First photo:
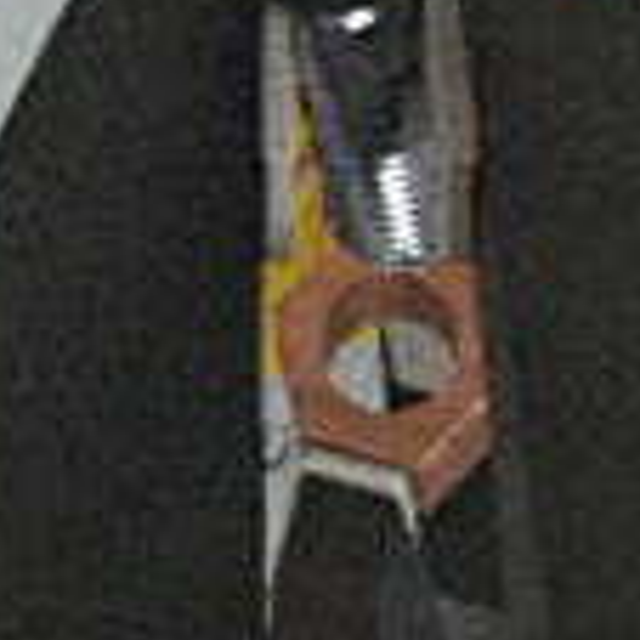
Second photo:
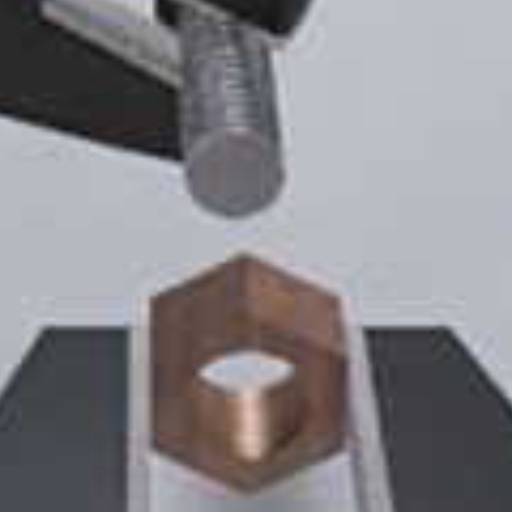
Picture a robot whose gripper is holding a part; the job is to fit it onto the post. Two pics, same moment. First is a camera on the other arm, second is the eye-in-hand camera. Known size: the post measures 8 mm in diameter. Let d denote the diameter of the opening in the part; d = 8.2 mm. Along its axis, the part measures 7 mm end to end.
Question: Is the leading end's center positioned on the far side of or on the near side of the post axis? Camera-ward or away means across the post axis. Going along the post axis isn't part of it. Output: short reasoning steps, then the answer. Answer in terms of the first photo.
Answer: The first photo: leading end at x=389, y=340, post at x=395, y=203
The second photo: leading end at x=244, y=339, post at x=234, y=177
Let g be the gap along the axis, d the offset away from the first photo's camera, and s the offset to the right in the first photo
s ≈ -1.8 mm
In the first photo it looks 7.3 mm out along the axis: 0.44 g - 0.9 d - 0.01 s = 7.3
In the second photo it looks 10.9 mm out along the axis: 0.5 g + 0.44 d - 0.75 s = 10.9
Solving: g = 18.3 mm, d = 0.9 mm
Final answer: Far side
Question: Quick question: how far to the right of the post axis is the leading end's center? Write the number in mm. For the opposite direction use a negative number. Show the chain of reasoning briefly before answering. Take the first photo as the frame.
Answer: Leading end at x=389, y=340, post at x=395, y=203
Gap along the axis ≈ 18.2 mm
Pushed straight on, it lands at x=360, y=194
Its miss has a component of 33.4 px left
Scale that way ≈ 18.3 px/mm
Offset = 33.4 / 18.3 = 1.8 mm
Final answer: -1.8
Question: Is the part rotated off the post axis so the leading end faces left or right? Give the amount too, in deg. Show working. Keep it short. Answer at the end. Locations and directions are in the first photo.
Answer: Leading end at x=389, y=340
10 mm back along its center line: x=396, y=410
If it were straight, that would be at x=403, y=412
The difference has a component of 7.5 px left
At about 16.21 px/mm, that's 7.5 / 16.21 = 0.5 mm
Its rear end leans asin(0.5 / 10) = 3° that way, so its leading end points right
Final answer: Right, 3°
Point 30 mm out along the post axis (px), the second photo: x=252, y=423
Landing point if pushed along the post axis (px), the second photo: x=234, y=200
